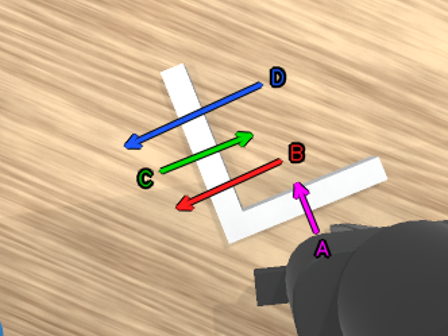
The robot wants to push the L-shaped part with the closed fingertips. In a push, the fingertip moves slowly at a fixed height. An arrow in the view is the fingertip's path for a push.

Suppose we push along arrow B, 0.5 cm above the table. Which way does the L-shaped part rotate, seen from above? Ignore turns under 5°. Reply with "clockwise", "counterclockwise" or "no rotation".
no rotation
